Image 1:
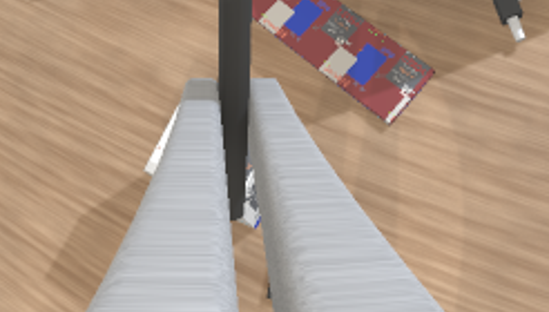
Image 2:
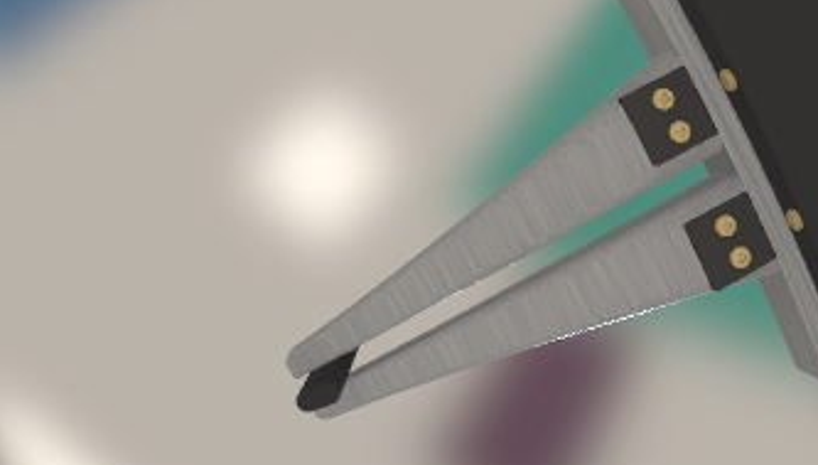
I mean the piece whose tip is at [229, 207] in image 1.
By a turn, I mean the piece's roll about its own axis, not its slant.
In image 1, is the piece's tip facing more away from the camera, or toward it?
Away
